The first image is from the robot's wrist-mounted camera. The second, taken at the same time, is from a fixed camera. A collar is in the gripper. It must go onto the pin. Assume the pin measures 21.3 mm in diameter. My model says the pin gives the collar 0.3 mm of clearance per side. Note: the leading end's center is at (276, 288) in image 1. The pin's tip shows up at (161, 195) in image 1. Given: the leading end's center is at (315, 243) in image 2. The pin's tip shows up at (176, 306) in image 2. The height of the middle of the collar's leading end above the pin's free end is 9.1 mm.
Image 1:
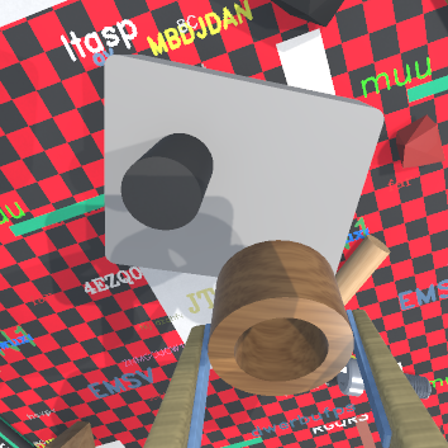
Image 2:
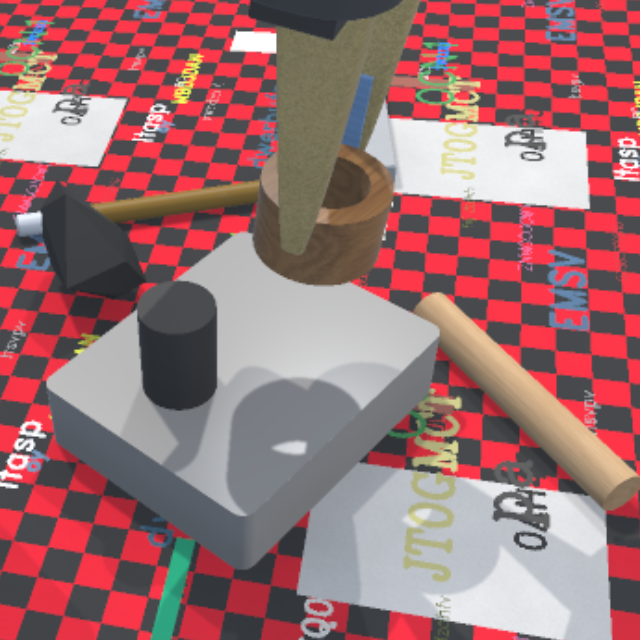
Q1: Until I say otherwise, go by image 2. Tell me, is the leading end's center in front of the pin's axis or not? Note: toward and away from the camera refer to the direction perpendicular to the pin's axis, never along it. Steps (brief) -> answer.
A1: Image 2: leading end at (315, 243), pin at (176, 306)
Image 1: leading end at (276, 288), pin at (161, 195)
Let g be the gap along the axis, d the offset away from image 2's camera, and s the offset to the right in image 2
s ≈ 36.5 mm
In image 2 it looks 15.2 mm out along the axis: 0.74 g + 0.67 d - 0.05 s = 15.2
In image 1 it looks 5.4 mm out along the axis: 0.44 g - 0.81 d + 0.38 s = 5.4
Solving: g = 9.1 mm, d = 15.4 mm
Answer: No

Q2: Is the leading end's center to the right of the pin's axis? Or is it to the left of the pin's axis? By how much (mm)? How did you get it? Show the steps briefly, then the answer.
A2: Leading end at (315, 243), pin at (176, 306)
Gap along the axis ≈ 9.1 mm
Pushed straight on, it lands at (313, 269)
Its miss has a component of 136.7 px to the right
Scale that way ≈ 3.75 px/mm
Offset = 136.7 / 3.75 = 36.5 mm
Answer: Right, 36.5 mm

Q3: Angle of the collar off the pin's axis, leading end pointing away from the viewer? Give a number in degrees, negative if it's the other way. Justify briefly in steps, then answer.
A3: If it were straight, the collar would be seen about 51° from end-on
It's seen about 49° from end-on
Its back end leans 51 - 49 = 2° toward the viewer, so its leading end points away from the viewer
Answer: 2

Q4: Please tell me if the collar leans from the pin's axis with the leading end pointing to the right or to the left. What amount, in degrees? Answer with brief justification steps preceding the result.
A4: Leading end at (315, 243)
10 mm back along its center line: (321, 214)
If it were straight, that would be at (317, 213)
The difference has a component of 3.4 px to the right
At about 3.92 px/mm, that's 3.4 / 3.92 = 0.9 mm
Its back end leans asin(0.9 / 10) = 5° that way, so its leading end points to the left
Answer: Left, 5°
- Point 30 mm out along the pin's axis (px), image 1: (123, 252)
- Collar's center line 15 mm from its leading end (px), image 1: (279, 331)
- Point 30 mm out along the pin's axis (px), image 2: (172, 217)
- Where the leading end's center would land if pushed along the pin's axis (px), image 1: (274, 270)

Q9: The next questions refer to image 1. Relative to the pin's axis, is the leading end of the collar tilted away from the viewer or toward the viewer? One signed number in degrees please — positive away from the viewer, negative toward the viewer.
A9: -5

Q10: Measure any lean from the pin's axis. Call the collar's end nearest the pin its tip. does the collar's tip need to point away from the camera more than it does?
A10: yes
